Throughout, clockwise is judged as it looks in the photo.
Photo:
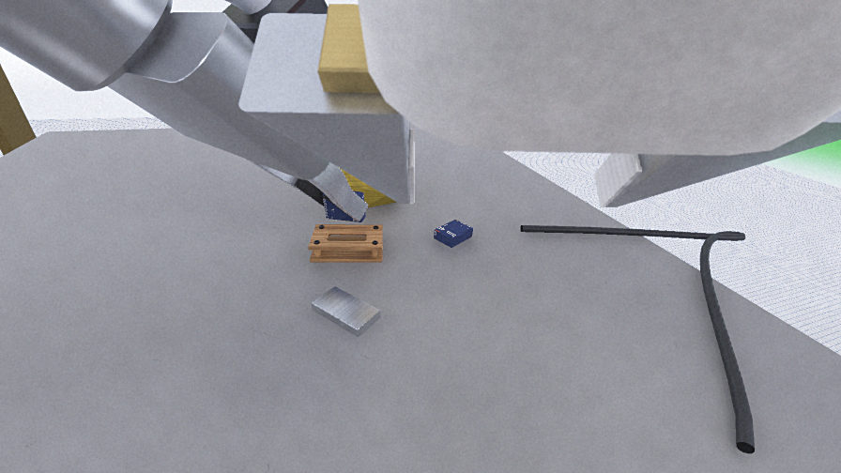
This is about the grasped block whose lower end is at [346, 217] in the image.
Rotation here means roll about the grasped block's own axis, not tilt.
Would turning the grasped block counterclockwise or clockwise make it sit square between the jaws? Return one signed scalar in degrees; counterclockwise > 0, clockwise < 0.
-26
